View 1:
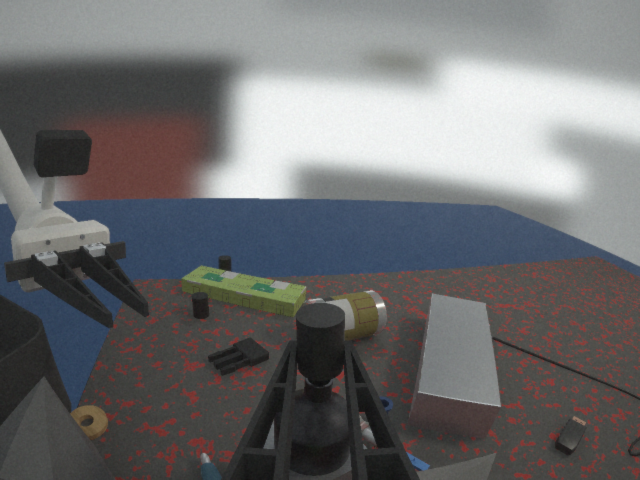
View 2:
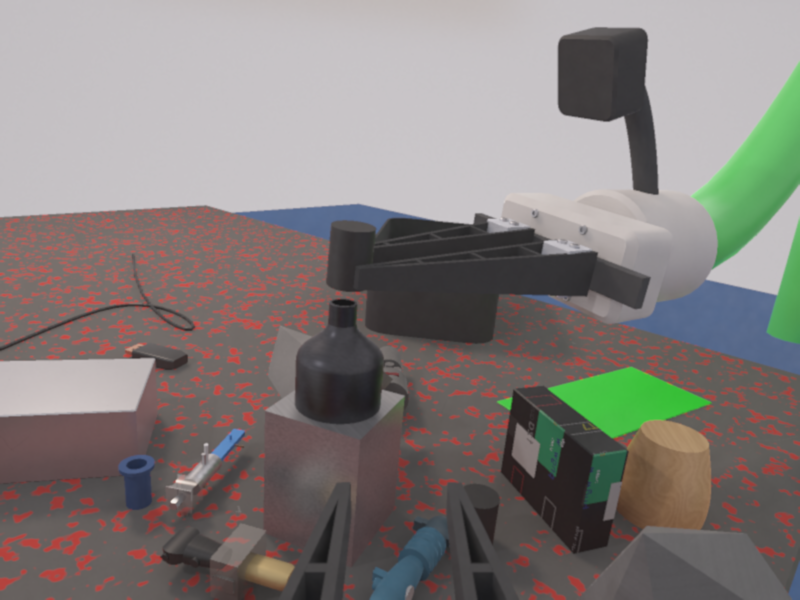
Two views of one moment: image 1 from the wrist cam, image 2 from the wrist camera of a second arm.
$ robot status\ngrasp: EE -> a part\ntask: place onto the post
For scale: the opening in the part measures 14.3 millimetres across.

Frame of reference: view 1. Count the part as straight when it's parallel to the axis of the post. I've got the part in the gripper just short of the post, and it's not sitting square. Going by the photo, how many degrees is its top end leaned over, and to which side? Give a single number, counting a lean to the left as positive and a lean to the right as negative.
4°

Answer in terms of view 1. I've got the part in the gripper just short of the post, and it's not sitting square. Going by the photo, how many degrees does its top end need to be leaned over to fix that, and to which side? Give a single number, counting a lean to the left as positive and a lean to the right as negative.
-4°

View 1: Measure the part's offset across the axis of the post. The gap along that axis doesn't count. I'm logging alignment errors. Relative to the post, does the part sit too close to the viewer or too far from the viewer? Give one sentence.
It sits too close to the viewer.

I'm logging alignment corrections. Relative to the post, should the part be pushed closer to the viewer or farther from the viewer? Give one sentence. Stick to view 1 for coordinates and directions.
It should be pushed farther from the viewer.

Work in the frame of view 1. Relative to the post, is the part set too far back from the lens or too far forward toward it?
Too far forward toward the lens, 1.7 mm.
